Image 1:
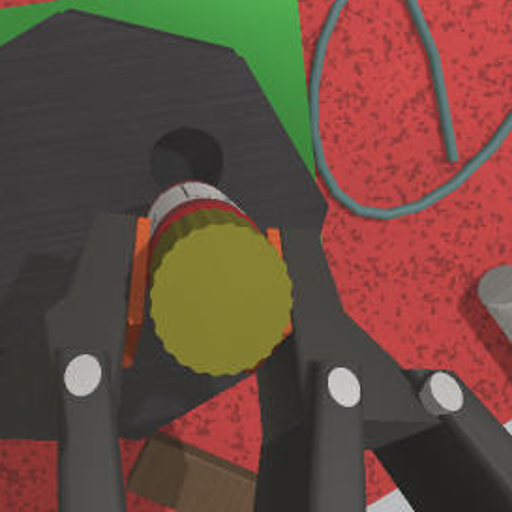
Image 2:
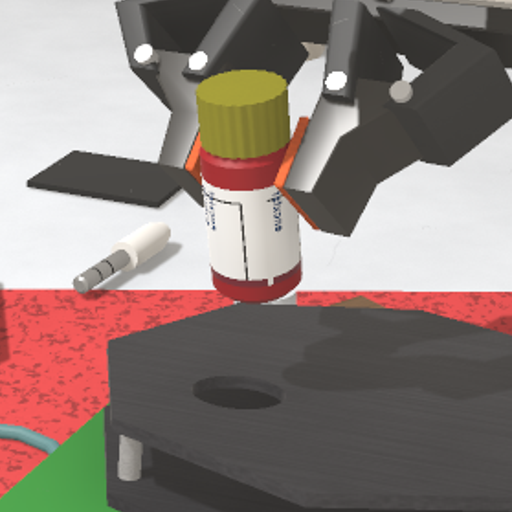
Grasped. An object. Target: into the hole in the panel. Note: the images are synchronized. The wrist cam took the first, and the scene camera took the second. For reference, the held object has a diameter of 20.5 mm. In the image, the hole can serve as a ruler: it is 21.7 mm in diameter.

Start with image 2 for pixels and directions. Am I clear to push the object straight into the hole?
Not yet. Swing the object's back end 8° to the right and 15° away from the viewer, pivoting on its leading end. Shift the object 2.5 mm to the left and 4.2 mm toward the viewer. Then slide it straight in.
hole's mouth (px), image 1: (186, 164)
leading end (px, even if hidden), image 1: (189, 223)
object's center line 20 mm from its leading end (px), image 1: (199, 244)
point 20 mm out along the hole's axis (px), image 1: (191, 195)
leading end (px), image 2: (257, 284)
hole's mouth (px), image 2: (238, 392)
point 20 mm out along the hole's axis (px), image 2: (244, 308)
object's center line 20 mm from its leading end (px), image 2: (251, 206)
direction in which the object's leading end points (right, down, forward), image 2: [0.08, 0.87, 0.48]
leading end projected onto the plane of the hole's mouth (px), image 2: (249, 386)
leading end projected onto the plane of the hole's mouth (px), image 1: (184, 180)
